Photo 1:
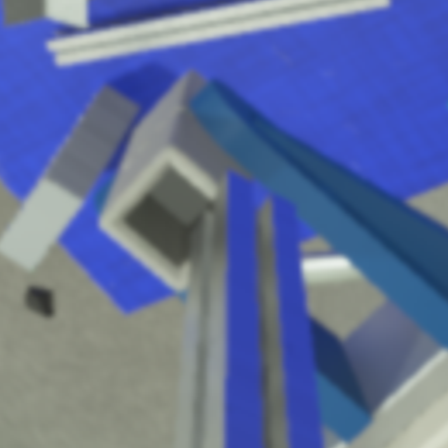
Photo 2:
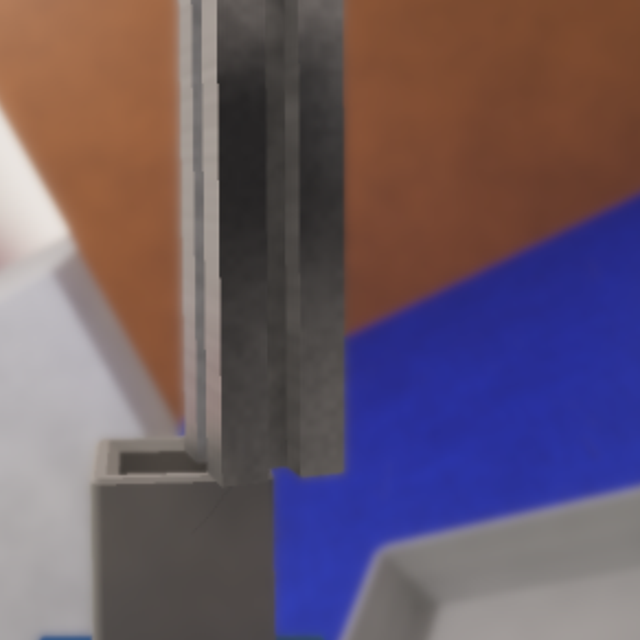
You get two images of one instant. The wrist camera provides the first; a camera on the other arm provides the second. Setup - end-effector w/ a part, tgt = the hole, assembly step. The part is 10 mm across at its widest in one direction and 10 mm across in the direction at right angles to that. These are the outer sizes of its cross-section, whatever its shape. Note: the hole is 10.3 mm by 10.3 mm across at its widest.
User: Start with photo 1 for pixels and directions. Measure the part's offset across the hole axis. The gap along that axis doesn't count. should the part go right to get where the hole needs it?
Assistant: no
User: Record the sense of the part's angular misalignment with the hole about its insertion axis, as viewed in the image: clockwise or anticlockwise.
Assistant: anticlockwise
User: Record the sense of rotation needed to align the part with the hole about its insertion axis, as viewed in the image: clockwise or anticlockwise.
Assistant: clockwise
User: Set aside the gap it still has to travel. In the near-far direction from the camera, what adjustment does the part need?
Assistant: Move it farther from the camera.
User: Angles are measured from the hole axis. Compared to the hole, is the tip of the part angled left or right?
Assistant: Left.
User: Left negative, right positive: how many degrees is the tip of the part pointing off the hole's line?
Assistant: -2°
